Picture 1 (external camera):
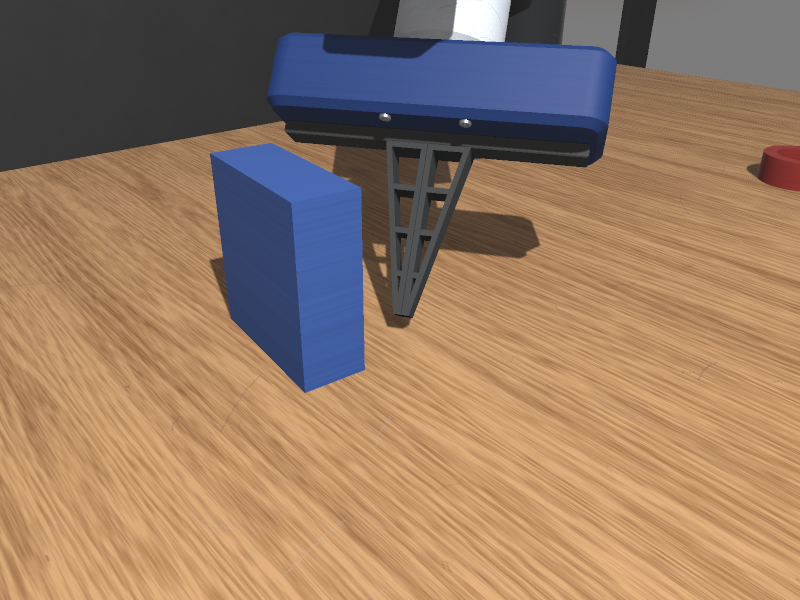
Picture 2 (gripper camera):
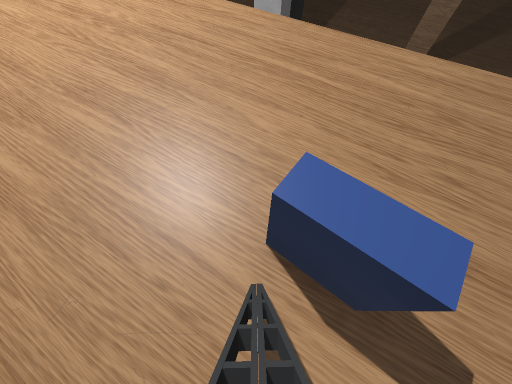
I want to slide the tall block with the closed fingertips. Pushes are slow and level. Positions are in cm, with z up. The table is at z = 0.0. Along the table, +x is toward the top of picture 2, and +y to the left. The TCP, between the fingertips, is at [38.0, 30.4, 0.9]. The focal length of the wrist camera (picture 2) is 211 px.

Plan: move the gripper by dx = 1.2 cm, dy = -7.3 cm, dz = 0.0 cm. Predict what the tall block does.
It slides, and turns counterclockwise by about 30° (seen from above).

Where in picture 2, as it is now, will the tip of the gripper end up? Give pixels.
[371, 269]
